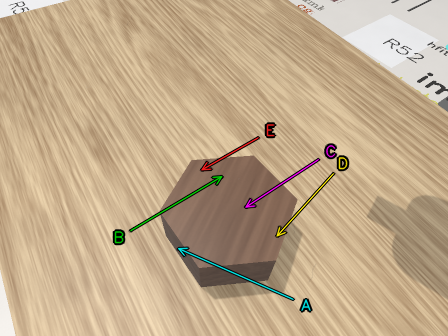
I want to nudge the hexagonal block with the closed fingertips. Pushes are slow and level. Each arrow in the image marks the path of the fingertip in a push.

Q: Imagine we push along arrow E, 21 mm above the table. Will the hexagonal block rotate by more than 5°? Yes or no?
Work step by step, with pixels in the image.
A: The push goes from (258, 137) to (202, 169).
In the image, it goes mostly left.
The center of mass is at (228, 218). Projected to the push's height, it's at (229, 211).
The push's line passes above the center of mass.
Pushing left, above the center of mass, turns it counterclockwise.
Answer: Yes
